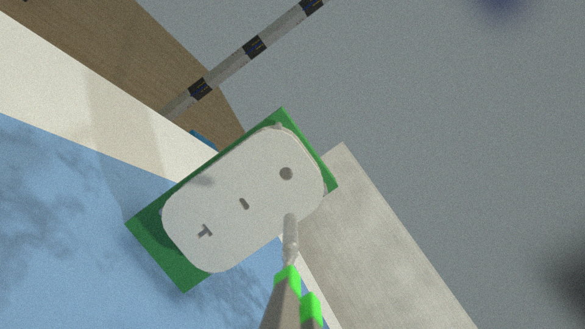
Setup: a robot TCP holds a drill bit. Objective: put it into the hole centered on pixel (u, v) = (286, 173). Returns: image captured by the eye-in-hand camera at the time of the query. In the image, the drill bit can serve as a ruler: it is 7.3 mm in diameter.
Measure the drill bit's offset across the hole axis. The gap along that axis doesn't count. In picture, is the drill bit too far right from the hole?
Yes
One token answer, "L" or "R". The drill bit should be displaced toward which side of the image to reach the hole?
L
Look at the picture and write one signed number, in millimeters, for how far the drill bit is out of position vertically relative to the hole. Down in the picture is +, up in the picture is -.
+15 mm
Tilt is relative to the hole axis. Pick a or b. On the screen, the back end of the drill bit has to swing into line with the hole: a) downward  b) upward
b
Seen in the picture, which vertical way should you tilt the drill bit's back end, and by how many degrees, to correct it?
Up, 2°
